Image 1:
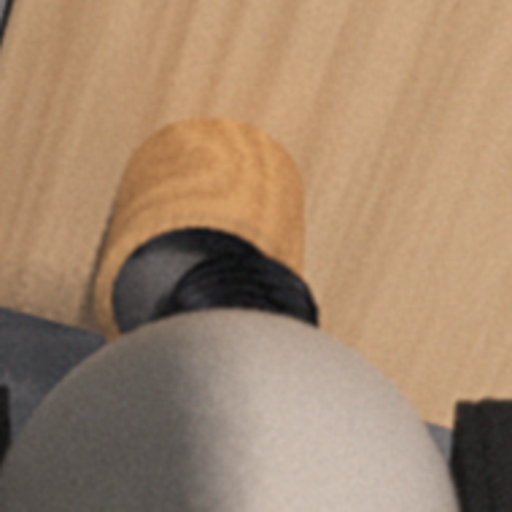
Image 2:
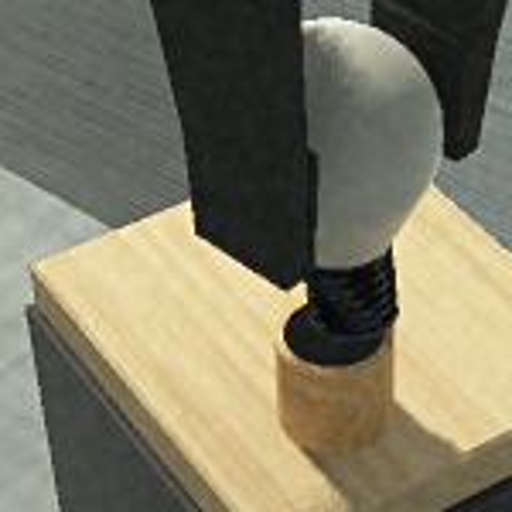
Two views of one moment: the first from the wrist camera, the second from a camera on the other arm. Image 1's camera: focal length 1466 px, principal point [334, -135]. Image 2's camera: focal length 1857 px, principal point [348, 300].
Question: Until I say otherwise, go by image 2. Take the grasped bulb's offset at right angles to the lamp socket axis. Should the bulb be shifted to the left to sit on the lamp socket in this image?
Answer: Yes

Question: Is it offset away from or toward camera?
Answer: Away

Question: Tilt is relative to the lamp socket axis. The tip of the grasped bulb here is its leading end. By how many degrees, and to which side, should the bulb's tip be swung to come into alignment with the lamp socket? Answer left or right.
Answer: 5.5 degrees, left

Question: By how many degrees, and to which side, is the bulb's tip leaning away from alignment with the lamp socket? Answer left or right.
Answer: 5.5 degrees, right

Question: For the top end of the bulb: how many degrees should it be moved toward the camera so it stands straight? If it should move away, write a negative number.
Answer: +5.8°

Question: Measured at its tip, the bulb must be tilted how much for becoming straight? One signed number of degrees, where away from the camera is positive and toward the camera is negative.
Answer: +5.8°

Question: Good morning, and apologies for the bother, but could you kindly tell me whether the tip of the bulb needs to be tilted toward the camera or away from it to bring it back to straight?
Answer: Away
